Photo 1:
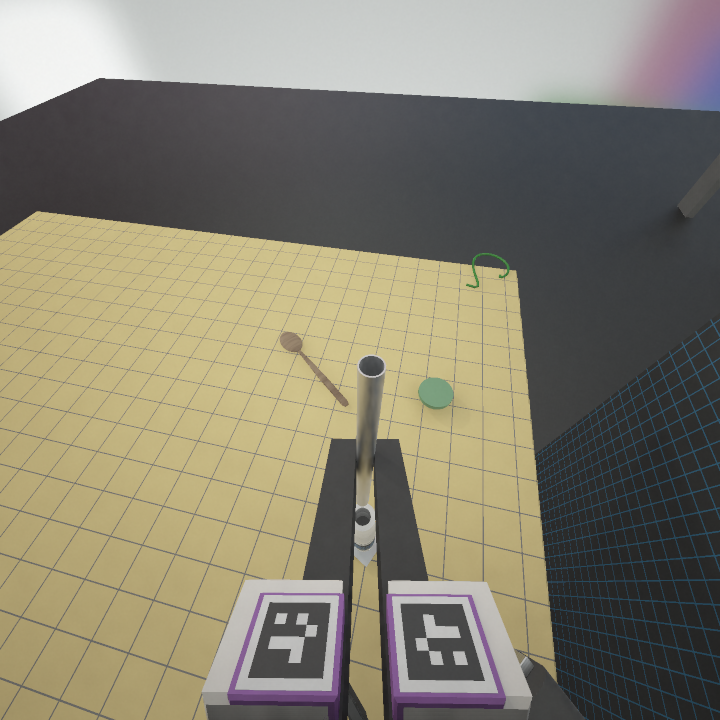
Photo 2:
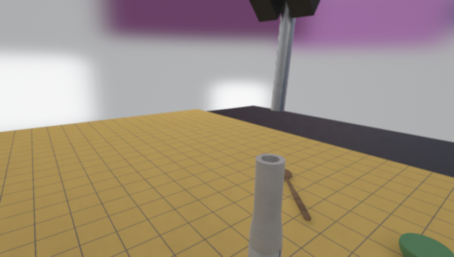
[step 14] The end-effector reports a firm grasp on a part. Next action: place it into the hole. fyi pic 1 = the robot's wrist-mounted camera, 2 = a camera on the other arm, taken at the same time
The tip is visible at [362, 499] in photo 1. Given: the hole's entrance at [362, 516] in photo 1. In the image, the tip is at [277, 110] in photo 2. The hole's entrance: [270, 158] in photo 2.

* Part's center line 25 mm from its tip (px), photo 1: [363, 486]
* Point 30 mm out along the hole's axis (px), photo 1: [362, 507]
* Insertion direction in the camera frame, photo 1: [0.01, 0.58, 0.82]
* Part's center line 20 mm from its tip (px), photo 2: [281, 72]
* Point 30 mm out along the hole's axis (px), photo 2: [273, 106]
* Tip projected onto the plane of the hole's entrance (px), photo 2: [274, 156]
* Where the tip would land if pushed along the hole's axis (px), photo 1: [362, 508]

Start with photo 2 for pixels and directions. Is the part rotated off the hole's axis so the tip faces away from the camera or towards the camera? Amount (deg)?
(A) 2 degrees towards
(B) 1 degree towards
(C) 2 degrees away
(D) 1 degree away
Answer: A

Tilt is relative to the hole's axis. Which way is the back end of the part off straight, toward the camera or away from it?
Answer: Away from the camera, by 2°.

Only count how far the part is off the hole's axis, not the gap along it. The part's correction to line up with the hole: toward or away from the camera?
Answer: Toward

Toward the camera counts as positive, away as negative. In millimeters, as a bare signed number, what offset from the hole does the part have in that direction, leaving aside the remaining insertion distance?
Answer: -3.9

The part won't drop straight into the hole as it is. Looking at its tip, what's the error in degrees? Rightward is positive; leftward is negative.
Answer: -3°

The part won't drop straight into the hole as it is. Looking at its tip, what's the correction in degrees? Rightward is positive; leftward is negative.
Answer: +3°

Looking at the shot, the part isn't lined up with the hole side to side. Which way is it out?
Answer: Right

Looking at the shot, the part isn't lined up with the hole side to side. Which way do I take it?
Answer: Left
